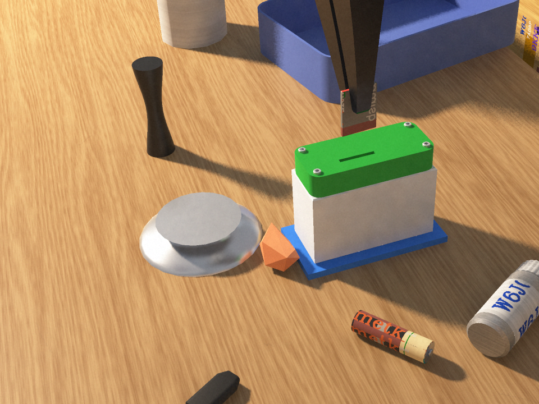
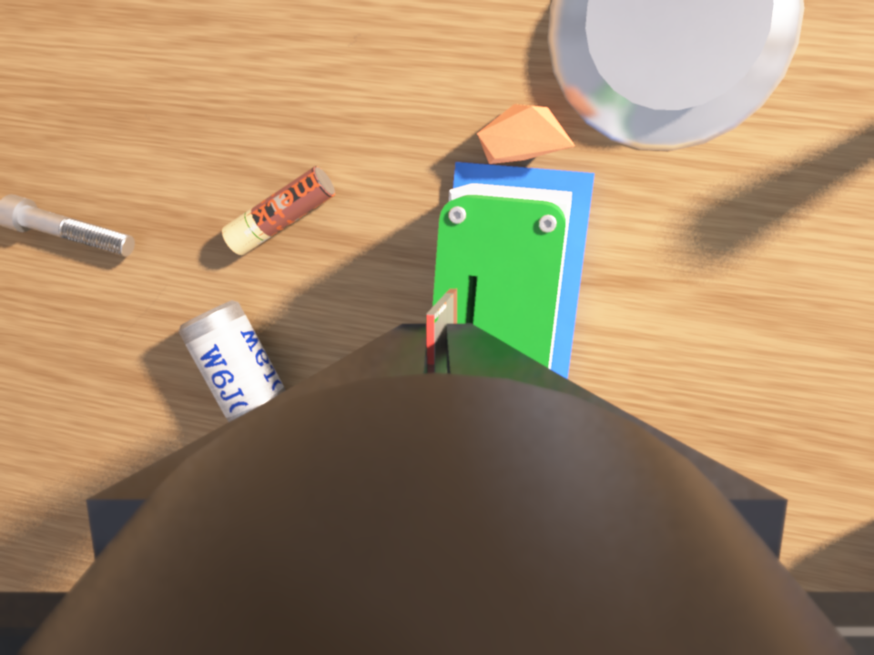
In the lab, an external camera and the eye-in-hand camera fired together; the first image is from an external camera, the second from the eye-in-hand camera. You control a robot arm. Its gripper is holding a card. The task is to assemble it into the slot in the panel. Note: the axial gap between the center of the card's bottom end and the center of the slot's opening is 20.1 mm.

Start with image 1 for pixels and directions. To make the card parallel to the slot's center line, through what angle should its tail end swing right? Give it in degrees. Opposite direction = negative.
0

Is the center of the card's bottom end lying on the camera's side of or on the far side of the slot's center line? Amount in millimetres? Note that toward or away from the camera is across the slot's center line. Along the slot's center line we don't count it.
1 mm to the camera's side

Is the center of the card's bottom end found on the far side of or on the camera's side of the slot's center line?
Camera's side

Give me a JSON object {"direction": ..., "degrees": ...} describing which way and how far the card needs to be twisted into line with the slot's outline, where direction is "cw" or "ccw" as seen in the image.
{"direction": "cw", "degrees": 4}

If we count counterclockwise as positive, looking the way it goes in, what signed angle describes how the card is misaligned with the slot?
4°

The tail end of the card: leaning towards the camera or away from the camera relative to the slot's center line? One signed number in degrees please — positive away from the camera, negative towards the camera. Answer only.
0

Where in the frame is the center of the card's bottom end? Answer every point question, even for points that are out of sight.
[358, 131]

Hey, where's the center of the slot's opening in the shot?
[357, 156]

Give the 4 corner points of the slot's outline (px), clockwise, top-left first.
[338, 159], [373, 151], [375, 153], [340, 162]

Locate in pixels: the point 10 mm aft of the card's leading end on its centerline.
[358, 117]

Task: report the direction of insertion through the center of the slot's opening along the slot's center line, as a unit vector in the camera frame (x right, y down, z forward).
[0.06, 0.80, 0.60]

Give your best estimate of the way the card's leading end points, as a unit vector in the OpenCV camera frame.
[0.06, 0.80, 0.60]

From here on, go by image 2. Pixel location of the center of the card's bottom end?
[453, 330]

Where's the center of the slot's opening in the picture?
[469, 314]

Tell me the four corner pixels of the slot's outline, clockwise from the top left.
[468, 275], [477, 276], [470, 353], [461, 352]

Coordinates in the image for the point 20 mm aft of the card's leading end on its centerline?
[440, 349]

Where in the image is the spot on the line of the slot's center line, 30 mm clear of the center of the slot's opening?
[453, 339]

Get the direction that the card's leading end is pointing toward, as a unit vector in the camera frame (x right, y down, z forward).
[0.19, -0.24, 0.95]

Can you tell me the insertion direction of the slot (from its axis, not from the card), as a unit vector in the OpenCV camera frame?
[0.19, -0.24, 0.95]

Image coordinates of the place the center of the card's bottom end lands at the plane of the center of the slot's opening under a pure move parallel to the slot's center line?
[464, 314]

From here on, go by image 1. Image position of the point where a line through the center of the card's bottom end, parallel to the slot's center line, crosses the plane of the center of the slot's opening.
[358, 157]
